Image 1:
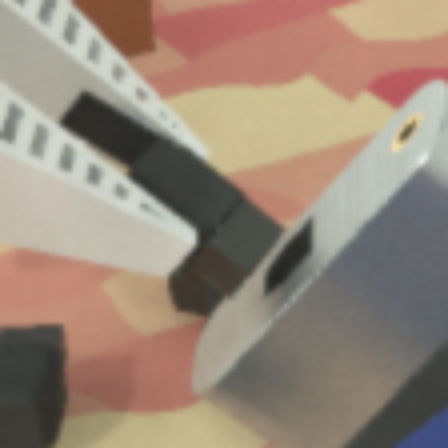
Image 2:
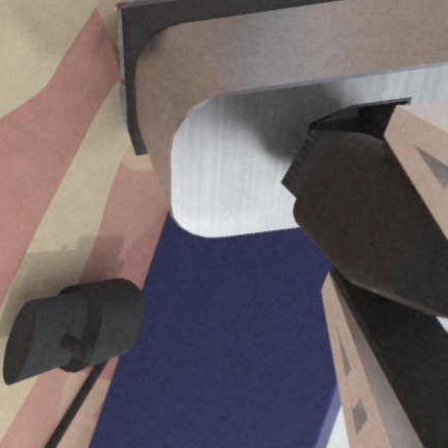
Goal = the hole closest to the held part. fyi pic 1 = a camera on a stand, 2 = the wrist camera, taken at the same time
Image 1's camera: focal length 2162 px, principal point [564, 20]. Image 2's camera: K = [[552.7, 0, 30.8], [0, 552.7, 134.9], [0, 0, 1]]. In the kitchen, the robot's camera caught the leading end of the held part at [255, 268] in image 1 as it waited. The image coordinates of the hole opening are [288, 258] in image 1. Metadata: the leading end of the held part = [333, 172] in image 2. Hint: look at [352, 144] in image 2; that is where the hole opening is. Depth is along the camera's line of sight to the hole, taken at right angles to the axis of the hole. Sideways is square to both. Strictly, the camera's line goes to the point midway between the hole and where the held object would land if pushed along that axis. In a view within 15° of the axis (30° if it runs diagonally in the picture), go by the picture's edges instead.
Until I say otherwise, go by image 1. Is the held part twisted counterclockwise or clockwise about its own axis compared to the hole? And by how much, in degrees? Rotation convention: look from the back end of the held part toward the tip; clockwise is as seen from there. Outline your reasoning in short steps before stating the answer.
Across its tip, its midline runs from [236, 290] to [274, 246]
Matched to the hole, that would run from [245, 279] to [266, 257]
So it's rolled about 30° clockwise
So: clockwise, 30°
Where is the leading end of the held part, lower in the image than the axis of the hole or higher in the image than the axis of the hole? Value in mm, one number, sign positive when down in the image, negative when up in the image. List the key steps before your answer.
Tip at [255, 268], hole at [288, 258]
Gap along the axis ≈ 4.6 mm
Pushed straight in, it lands at [272, 280]
Its miss has a component of 26.6 px down in the image
Scale that way ≈ 4.74 px/mm
Offset = 26.6 / 4.74 = 5.6 mm
So: +5.6
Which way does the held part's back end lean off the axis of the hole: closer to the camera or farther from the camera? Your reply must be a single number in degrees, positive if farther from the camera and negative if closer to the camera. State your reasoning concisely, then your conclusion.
If it were straight, the held part would be seen about 74° from end-on
It's seen about 92° from end-on
Its back end leans 92 - 74 = 18° farther from the camera, so its tip points closer to the camera
So: +18
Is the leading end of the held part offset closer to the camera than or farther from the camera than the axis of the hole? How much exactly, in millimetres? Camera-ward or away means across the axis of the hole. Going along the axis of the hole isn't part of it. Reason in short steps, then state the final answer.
Image 1: tip at [255, 268], hole at [288, 258]
Image 2: tip at [333, 172], hole at [352, 144]
Let g be the gap along the axis, d the offset away from image 1's camera, and s the offset downward in image 1
s ≈ 5.6 mm
In image 1 it looks 4.6 mm out along the axis: 0.96 g + 0.29 d = 4.6
In image 2 it looks 2.0 mm out along the axis: 0.71 g - 0.68 d - 0.17 s = 2.0
Solving: g = 4.6 mm, d = 0.5 mm
So: farther, 0.5 mm
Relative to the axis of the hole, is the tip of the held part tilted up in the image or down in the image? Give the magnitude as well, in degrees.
down, 4°
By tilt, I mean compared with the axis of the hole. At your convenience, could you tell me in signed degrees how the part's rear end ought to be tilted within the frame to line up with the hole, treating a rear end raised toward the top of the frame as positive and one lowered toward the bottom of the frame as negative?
-4°
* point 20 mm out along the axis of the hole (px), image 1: [214, 206]
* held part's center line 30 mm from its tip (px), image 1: [145, 179]
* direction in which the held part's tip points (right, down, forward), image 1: [0.78, 0.63, 0.01]
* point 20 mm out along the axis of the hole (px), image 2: [423, 219]
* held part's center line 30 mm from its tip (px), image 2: [442, 254]
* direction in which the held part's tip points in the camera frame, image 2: [0.08, -0.27, 0.96]
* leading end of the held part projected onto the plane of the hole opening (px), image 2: [321, 157]
